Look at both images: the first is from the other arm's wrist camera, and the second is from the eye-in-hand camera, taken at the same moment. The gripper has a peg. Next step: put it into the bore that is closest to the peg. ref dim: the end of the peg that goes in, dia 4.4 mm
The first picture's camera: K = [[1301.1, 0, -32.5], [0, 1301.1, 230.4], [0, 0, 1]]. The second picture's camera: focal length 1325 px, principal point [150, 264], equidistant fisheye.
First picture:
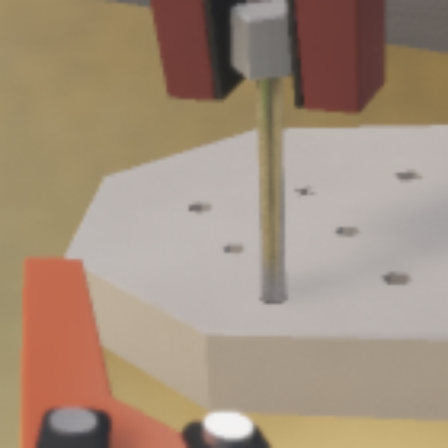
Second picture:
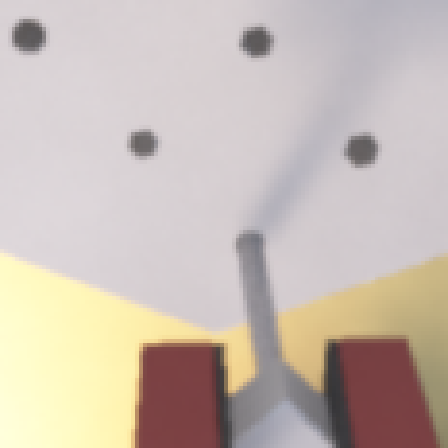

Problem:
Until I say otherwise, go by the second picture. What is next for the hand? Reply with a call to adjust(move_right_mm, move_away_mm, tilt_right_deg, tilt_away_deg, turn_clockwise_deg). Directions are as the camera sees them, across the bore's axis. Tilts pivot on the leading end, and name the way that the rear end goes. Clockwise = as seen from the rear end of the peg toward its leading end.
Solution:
adjust(0.0, 0.0, -1, 0, 0)
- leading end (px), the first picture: [273, 297]
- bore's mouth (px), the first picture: [273, 298]
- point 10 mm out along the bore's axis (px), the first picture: [272, 248]
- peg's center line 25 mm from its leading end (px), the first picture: [271, 169]
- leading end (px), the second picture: [250, 245]
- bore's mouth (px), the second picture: [250, 245]
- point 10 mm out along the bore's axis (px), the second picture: [254, 276]
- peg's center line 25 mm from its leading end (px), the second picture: [263, 328]
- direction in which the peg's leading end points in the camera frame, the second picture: [-0.01, -0.48, 0.88]
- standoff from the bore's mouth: 0.2 mm
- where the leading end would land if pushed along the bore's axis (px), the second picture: [250, 245]
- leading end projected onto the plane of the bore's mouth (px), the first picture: [273, 298]
